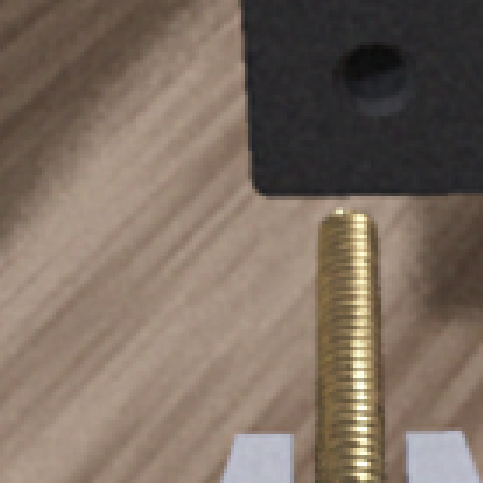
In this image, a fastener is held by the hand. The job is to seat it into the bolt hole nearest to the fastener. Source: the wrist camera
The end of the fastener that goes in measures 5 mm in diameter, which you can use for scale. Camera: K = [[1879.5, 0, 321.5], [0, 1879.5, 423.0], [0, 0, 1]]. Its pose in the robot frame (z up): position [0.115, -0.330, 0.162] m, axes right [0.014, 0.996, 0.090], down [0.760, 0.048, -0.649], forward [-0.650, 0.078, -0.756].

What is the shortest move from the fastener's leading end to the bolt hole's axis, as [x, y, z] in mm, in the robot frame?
[-0.3, 2.1, 3.9]
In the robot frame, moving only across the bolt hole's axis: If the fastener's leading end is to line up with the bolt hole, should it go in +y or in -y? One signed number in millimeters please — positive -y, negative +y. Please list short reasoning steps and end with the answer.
Move right ≈ 2.6 mm, along [0.01, 0.99, 0.13]
Move away from the camera ≈ -3.6 mm, along [0.09, 0.13, -0.99]
y: 2.6 × 0.99 + -3.6 × 0.13 = 2.1 mm
Answer: -2.1
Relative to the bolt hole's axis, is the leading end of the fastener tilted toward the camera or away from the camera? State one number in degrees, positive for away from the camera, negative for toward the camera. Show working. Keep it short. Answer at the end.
If it were straight, the fastener would be seen about 38° from end-on
It's seen about 38° from end-on
Its tail end leans 38 - 38 = 0°
Answer: 0
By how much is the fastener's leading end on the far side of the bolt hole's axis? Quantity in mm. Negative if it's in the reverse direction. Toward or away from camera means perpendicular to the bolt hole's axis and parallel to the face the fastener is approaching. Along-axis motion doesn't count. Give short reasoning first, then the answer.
Leading end at (348, 231), bolt hole at (375, 79)
Gap along the axis ≈ 15.9 mm
Pushed straight in, it lands at (346, 116)
Its miss has a component of 35.9 px away from the camera
Scale that way ≈ 9.83 px/mm
Offset = 35.9 / 9.83 = 3.7 mm
Answer: +3.7
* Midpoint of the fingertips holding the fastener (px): (350, 481)
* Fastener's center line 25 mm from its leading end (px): (350, 452)
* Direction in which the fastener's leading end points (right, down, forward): [0.00, -0.69, 0.72]
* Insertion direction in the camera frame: [0.00, -0.70, 0.72]
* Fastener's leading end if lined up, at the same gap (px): (380, 194)
